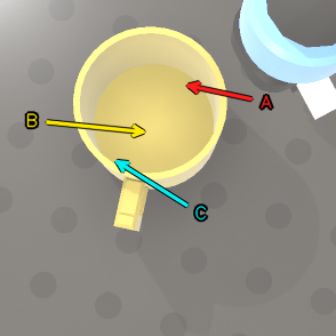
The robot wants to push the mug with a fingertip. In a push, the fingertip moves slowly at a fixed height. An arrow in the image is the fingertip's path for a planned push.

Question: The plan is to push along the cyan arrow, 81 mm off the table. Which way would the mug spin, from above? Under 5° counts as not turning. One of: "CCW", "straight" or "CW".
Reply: CW
